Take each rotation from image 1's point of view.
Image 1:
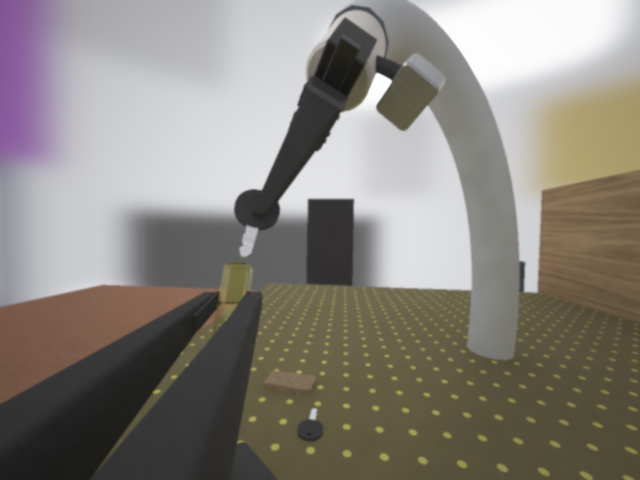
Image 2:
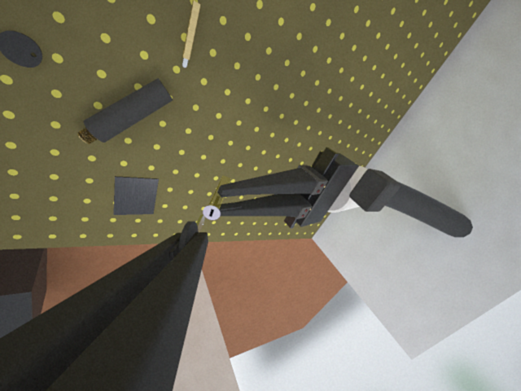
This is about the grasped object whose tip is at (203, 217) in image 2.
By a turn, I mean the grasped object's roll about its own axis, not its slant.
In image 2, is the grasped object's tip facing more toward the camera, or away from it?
away
